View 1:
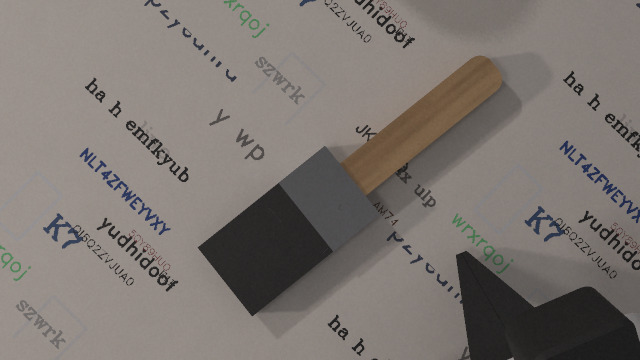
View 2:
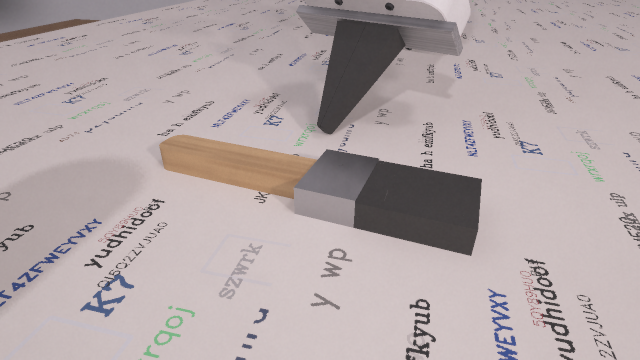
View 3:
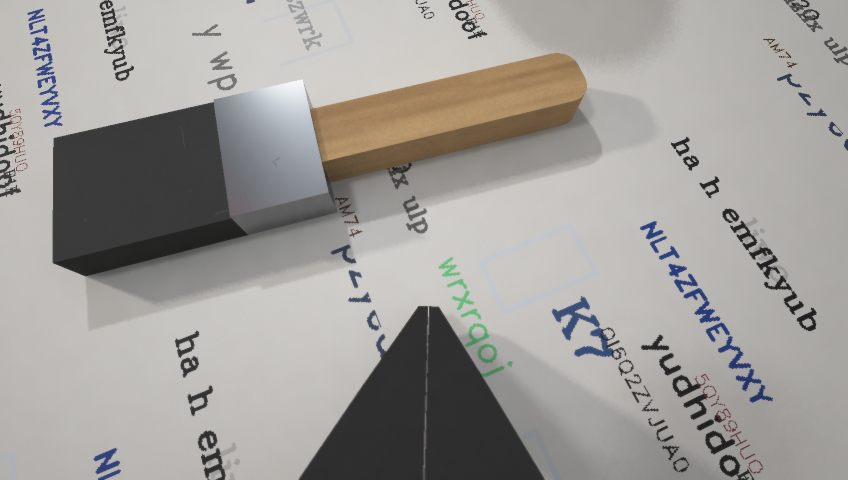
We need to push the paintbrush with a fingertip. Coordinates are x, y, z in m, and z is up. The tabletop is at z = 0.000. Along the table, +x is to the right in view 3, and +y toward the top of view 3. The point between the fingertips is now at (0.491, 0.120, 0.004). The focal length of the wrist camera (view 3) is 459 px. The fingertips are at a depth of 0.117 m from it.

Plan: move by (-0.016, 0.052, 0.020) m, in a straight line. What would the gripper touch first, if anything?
Nothing
